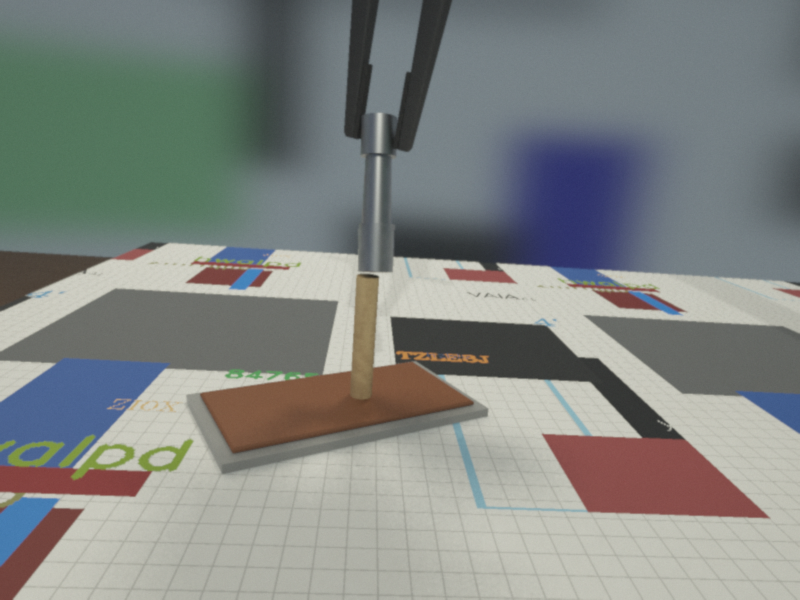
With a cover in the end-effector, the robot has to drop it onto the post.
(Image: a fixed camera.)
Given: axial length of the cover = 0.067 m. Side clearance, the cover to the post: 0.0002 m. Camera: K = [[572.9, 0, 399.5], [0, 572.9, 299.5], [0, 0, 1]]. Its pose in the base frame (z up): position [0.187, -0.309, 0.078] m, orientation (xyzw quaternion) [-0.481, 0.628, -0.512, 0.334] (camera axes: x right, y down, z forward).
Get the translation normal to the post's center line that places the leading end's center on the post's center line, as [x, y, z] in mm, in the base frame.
[1.9, 2.8, 0.0]
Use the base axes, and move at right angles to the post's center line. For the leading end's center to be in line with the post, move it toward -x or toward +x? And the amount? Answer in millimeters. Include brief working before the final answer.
Move to the right ≈ -3.2 mm, along [-0.28, -0.96, 0.00]
Move further from the camera ≈ 1.1 mm, along [0.96, -0.28, 0.00]
x: -3.2 × -0.28 + 1.1 × 0.96 = 2.0 mm
So: +x, 2.0 mm
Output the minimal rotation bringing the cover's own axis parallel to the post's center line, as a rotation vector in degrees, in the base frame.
[-1, -12, 0]
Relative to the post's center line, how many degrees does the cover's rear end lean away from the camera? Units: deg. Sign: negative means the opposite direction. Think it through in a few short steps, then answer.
If it were straight, the cover would be seen about 78° from end-on
It's seen about 89° from end-on
Its rear end leans 89 - 78 = 11° further from the camera, so its leading end points nearer to the camera
So: 11
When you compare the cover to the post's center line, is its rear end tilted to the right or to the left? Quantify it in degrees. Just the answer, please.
left, 2°
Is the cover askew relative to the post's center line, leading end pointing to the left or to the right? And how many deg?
right, 2°
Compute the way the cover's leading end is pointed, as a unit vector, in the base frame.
[-0.20, 0.02, -0.98]
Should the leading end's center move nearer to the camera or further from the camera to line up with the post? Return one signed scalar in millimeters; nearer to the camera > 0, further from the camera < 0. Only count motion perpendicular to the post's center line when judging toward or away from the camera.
-1.1
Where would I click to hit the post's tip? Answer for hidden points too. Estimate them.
(367, 275)
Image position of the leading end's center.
(375, 272)
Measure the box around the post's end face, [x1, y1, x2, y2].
[356, 273, 379, 278]
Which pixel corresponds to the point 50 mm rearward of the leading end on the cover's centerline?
(378, 158)
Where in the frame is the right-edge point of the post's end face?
(379, 276)
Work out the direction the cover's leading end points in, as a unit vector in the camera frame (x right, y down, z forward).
[-0.03, 1.00, 0.06]
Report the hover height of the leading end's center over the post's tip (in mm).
2.2 mm
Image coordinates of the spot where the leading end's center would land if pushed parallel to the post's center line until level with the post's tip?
(375, 276)
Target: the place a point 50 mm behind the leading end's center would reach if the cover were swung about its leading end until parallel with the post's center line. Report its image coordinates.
(382, 156)
